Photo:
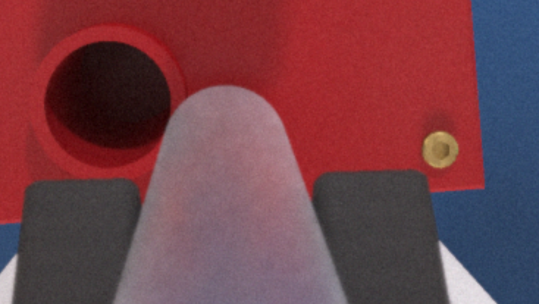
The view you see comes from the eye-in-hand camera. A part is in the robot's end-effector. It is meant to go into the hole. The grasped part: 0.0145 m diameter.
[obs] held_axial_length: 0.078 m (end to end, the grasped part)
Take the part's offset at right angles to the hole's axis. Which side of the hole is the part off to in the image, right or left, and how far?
Right, 13.8 mm

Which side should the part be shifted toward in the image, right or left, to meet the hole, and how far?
Left, 13.8 mm

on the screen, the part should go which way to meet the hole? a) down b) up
b
